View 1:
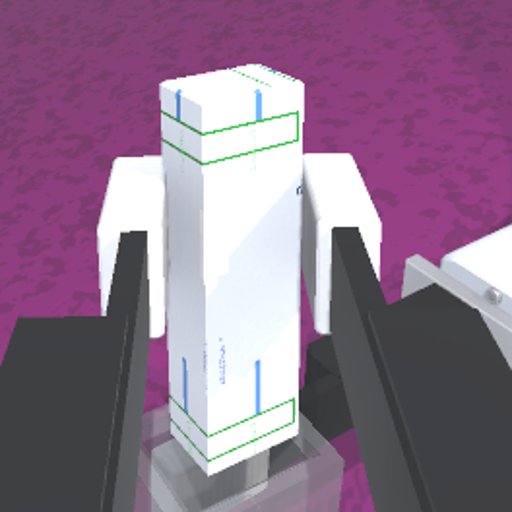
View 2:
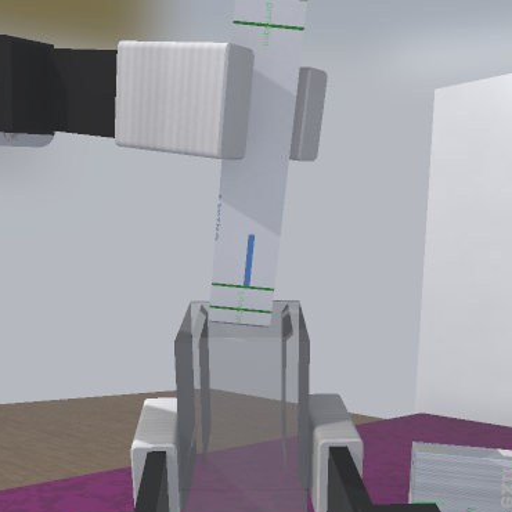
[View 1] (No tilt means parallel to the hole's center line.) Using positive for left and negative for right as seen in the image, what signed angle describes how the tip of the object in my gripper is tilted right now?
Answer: -3°

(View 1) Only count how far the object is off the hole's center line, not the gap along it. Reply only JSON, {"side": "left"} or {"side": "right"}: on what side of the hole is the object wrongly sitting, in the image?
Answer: {"side": "right"}

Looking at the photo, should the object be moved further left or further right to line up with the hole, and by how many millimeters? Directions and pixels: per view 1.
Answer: Further left, 1.8 mm

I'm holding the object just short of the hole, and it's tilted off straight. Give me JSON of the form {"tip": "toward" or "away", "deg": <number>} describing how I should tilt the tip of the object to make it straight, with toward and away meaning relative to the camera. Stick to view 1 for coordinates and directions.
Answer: {"tip": "away", "deg": 5}

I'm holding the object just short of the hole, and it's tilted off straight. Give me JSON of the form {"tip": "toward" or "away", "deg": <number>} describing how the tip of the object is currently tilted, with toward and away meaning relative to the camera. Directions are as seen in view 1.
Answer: {"tip": "toward", "deg": 5}

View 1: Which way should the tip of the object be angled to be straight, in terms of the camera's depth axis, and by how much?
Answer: Away from the camera, 5°

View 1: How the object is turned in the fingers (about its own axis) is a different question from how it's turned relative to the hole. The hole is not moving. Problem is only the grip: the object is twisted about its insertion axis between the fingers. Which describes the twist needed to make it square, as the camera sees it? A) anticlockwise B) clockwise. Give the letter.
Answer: B

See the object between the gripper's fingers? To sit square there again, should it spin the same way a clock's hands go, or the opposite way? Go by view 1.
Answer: It should spin the same way as a clock's hands, by 31°.

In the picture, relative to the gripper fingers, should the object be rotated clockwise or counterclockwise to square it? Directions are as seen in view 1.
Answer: It should be rotated clockwise.
